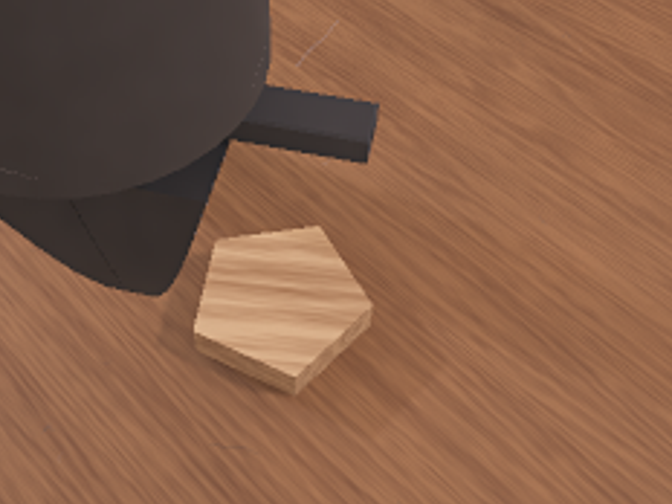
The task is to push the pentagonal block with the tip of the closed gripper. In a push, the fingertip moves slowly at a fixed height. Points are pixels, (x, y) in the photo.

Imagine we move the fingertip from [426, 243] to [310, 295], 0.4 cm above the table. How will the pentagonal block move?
It slides along with almost no turn.
